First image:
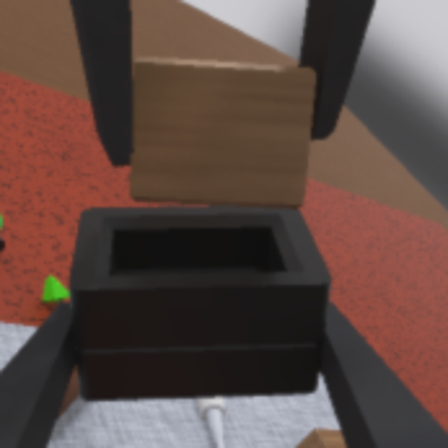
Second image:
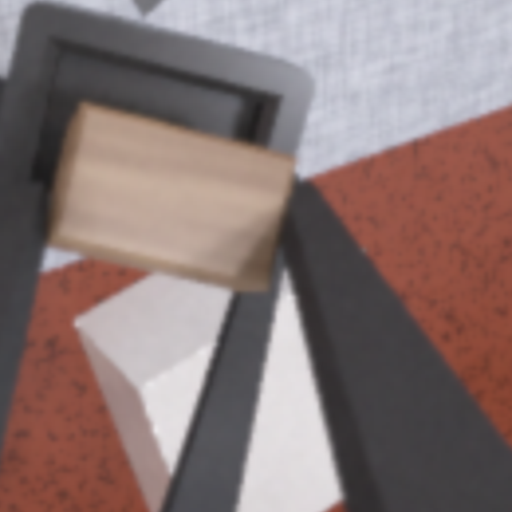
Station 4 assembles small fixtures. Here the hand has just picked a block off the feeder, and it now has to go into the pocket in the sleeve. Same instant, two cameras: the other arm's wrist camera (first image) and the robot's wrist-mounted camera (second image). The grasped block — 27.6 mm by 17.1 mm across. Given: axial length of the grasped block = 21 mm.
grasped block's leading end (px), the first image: (212, 201)
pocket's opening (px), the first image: (195, 242)
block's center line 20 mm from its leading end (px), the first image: (219, 75)
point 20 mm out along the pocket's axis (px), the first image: (197, 134)
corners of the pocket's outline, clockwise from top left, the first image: (112, 220), (271, 217), (290, 266), (107, 270)
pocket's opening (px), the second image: (145, 147)
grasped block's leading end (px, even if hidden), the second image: (150, 209)
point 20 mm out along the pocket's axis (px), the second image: (148, 171)
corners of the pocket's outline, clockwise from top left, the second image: (58, 52), (266, 105), (229, 239), (26, 189)
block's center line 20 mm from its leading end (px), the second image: (175, 198)
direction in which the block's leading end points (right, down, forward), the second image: [-0.16, 0.04, 0.99]
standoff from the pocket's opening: 10.8 mm
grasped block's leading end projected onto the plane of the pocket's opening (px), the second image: (148, 194)
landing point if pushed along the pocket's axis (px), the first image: (210, 258)
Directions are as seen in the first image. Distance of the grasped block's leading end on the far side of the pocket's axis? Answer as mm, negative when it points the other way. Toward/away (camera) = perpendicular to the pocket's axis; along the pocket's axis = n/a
-6.6
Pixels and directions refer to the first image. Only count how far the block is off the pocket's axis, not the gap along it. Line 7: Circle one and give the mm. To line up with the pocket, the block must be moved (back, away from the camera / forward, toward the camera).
Back, away from the camera, 6.6 mm
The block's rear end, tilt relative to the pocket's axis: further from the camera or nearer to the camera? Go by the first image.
further
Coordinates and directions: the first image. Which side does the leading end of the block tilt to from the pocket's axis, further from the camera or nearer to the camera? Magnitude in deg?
nearer, 17.7°
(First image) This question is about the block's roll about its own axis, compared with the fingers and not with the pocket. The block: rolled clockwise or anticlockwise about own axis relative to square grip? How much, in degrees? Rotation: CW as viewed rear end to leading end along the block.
clockwise, 13.3°
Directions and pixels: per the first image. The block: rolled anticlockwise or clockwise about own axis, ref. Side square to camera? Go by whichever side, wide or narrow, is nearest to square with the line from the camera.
anticlockwise
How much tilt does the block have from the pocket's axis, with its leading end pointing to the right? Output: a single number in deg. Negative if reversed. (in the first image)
-2.2
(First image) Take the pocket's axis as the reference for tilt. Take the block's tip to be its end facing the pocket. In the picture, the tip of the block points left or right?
left
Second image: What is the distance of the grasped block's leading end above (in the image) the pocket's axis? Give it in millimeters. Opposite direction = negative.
-7.1
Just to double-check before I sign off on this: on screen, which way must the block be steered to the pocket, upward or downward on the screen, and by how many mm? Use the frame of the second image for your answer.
Upward, 7.1 mm
